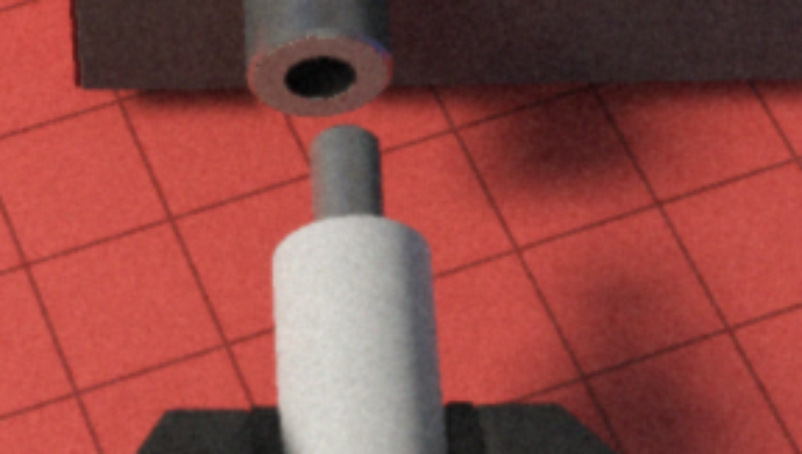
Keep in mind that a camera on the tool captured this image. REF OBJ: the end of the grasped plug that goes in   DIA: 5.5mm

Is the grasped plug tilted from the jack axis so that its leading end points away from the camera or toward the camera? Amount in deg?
0°
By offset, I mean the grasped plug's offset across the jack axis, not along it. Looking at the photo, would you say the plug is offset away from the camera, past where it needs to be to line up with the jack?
No
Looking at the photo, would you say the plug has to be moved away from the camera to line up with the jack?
Yes
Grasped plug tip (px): [344, 138]
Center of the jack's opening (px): [320, 77]
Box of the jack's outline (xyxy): [283, 55, 356, 99]
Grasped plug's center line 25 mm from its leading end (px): [361, 423]
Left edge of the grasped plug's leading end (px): [319, 140]
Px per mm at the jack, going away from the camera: 7.6
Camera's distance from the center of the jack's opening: 17.8 cm
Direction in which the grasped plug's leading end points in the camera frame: [-0.01, -0.89, 0.45]
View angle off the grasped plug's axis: 55°
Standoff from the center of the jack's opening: 6 mm
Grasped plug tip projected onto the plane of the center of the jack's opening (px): [340, 70]
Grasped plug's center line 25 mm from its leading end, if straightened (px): [361, 423]
